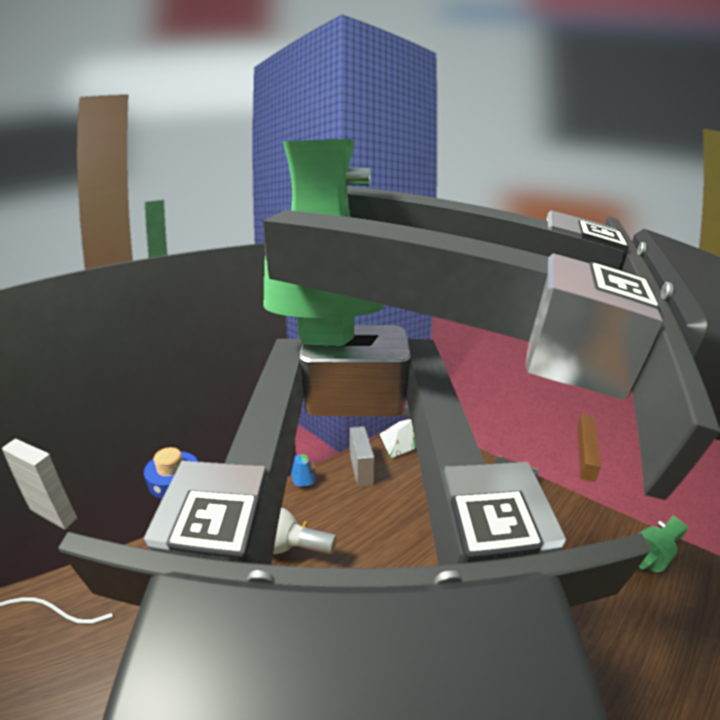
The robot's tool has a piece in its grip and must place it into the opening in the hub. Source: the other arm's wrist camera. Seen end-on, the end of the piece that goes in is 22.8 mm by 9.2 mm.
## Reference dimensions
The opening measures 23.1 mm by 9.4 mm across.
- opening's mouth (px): (350, 340)
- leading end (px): (324, 340)
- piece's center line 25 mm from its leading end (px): (322, 278)
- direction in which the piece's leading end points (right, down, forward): [0.00, 0.89, 0.46]
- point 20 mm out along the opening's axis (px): (349, 293)
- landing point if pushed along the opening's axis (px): (324, 342)
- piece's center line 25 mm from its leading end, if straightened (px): (321, 280)
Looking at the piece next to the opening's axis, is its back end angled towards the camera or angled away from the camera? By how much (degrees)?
6.1° away
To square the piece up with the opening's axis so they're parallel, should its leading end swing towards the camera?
no
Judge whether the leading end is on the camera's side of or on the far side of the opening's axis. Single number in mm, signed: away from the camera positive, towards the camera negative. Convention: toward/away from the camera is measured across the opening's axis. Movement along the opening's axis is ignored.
-0.9
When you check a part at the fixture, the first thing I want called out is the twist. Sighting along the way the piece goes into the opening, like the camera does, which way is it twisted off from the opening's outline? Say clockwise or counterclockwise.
clockwise
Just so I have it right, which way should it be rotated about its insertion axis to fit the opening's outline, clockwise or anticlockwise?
Anticlockwise
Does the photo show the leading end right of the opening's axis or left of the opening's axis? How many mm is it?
10.1 mm left
